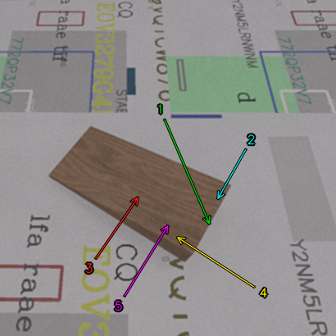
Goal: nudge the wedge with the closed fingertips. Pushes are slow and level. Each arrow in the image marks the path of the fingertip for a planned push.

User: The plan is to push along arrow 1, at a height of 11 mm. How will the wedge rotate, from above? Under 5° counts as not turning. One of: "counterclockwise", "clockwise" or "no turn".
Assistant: clockwise

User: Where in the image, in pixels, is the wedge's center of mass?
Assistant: (150, 193)

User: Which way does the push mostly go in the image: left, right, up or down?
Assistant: down

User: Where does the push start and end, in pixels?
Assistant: From (164, 119) to (209, 223)
